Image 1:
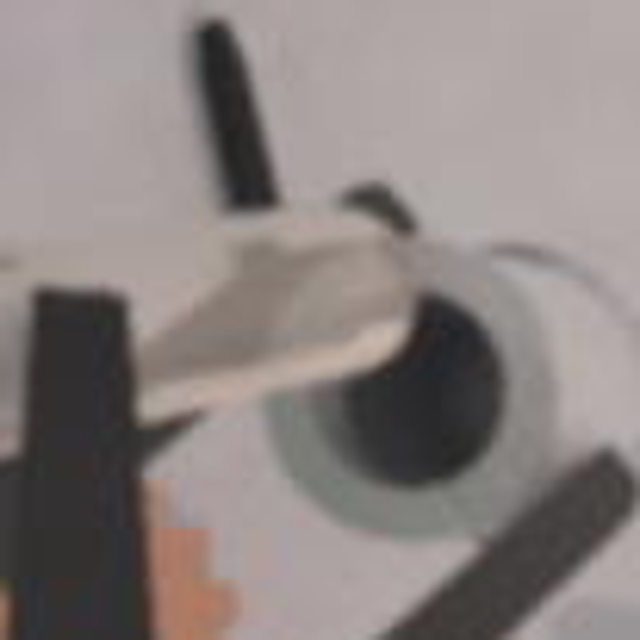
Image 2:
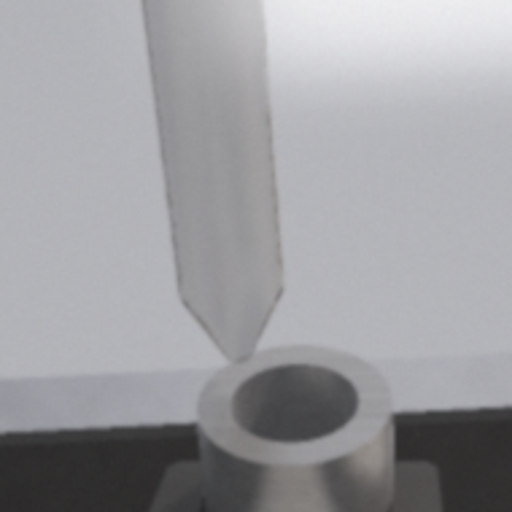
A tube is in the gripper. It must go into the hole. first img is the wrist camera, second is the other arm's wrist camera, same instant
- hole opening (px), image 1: (407, 388)
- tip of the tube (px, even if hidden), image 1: (379, 283)
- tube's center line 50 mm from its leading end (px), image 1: (97, 329)
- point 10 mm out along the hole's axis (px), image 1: (377, 386)
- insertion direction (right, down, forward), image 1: [0.27, 0.18, 0.95]
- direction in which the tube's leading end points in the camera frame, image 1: [0.37, 0.09, 0.93]
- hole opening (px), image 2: (294, 402)
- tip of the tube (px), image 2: (238, 354)
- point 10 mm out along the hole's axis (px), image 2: (290, 320)
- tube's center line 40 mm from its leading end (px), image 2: (204, 21)
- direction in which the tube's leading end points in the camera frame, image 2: [0.01, 0.78, 0.62]
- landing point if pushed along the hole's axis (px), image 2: (240, 381)
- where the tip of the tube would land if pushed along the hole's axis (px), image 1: (389, 285)

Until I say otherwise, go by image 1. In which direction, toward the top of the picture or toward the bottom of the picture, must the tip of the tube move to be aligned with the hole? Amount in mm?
down, 6.7 mm

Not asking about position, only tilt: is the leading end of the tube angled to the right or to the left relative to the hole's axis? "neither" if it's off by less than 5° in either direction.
right

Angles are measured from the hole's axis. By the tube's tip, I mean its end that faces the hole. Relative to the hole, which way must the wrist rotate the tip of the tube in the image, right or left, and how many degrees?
Left, 6 degrees

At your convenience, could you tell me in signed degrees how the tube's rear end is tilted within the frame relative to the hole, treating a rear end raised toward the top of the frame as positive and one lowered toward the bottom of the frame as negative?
-5°

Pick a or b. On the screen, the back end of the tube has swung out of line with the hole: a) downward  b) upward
a

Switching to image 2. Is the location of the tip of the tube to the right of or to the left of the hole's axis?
left
